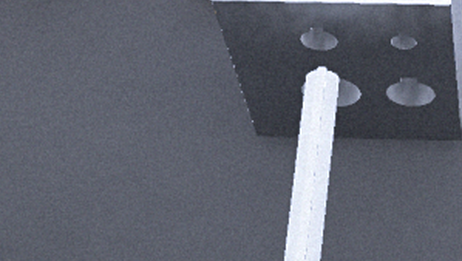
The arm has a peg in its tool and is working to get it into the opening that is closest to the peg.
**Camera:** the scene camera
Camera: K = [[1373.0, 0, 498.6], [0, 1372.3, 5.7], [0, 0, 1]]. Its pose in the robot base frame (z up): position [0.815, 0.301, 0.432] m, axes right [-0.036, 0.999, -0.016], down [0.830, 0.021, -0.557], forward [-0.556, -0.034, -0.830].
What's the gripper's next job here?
Tilt the peg's tail end 2° closer to the camera, pivoting on its tip. Turn it 6° counterclockwise, as seen from its tail end. Shift the peg 3 mm left. Then slide it straight in.

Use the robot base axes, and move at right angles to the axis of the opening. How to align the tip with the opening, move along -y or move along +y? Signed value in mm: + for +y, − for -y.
-3

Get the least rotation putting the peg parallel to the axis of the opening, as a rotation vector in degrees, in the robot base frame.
[0, -2, 0]

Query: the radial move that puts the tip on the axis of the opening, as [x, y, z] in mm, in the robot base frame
[0.0, -2.6, 0.0]

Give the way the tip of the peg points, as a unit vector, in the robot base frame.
[-1.00, 0.00, 0.04]
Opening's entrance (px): (319, 40)
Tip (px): (322, 76)
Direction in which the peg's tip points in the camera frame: [0.03, -0.85, 0.52]
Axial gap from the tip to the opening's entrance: 13 mm
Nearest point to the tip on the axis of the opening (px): (314, 76)
